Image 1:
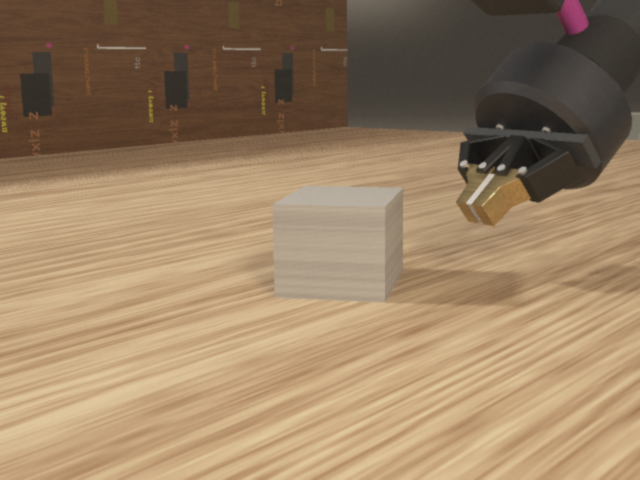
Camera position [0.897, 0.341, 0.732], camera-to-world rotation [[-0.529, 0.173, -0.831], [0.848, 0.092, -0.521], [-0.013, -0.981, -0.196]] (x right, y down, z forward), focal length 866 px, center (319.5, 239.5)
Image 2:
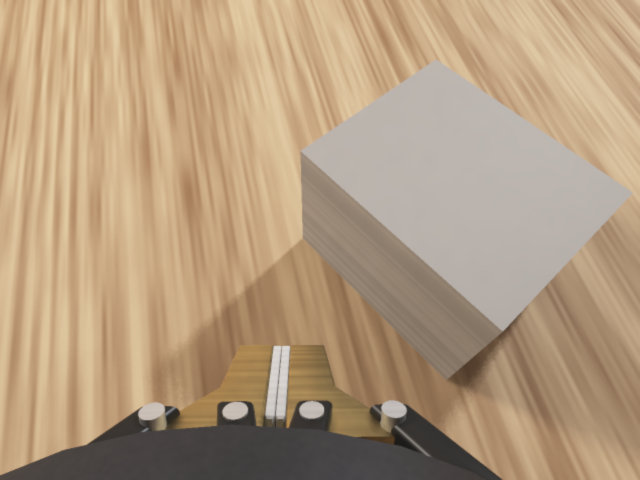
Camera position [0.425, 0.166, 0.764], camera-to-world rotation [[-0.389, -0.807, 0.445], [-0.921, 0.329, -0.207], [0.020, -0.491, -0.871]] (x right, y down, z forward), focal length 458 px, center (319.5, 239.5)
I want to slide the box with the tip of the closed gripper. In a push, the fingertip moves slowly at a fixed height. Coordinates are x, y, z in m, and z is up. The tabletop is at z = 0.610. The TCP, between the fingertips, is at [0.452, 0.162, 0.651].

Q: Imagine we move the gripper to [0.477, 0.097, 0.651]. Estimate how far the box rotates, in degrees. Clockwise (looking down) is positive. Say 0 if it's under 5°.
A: -21

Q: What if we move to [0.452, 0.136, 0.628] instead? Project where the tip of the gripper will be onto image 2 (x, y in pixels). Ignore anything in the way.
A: [370, 356]
